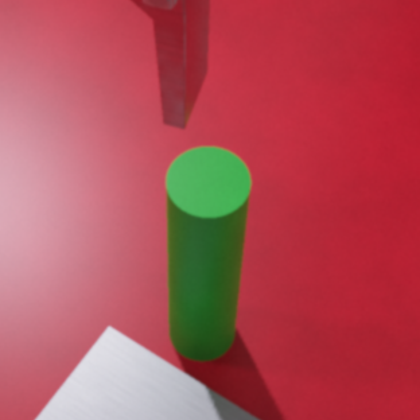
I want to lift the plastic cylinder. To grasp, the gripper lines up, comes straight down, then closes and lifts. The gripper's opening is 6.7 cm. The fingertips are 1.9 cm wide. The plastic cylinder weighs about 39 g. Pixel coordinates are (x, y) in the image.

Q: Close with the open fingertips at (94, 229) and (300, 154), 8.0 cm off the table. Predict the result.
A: It's held firmly, and lifts cleanly.
